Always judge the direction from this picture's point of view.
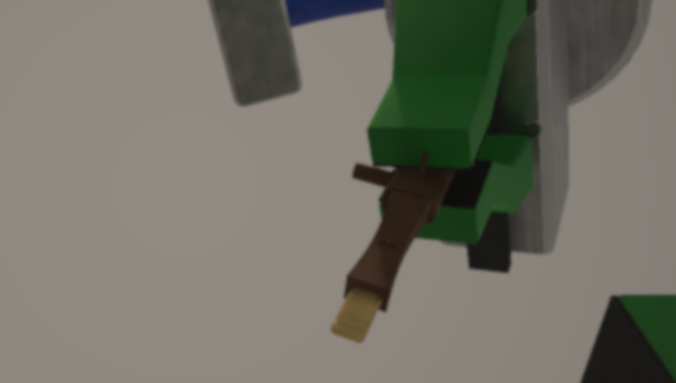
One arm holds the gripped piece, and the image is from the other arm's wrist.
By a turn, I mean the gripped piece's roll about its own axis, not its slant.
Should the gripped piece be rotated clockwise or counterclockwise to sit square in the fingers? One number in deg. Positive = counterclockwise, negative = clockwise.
15
